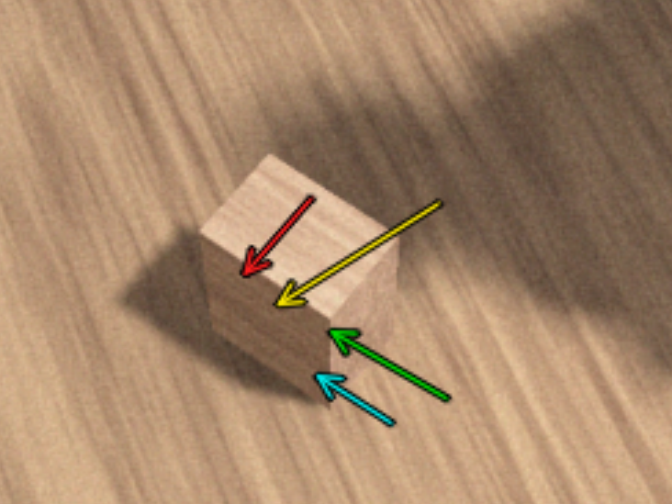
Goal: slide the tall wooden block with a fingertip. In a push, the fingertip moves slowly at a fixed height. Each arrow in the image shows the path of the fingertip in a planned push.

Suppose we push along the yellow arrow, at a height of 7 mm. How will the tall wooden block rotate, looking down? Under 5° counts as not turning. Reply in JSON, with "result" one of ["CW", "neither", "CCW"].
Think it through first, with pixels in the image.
The push goes from (438, 203) to (279, 304).
In the image, it goes mostly left.
The center of mass is at (300, 285). Projected to the push's height, it's at (302, 321).
The push's line passes above the center of mass.
Pushing left, above the center of mass, turns it counterclockwise.
Answer: {"result": "CCW"}
